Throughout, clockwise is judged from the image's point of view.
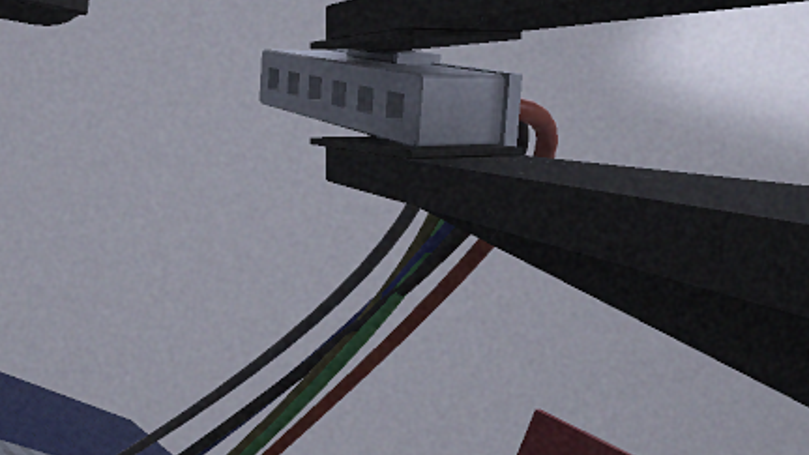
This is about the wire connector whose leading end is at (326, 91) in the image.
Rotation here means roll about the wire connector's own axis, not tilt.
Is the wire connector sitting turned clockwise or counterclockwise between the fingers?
clockwise
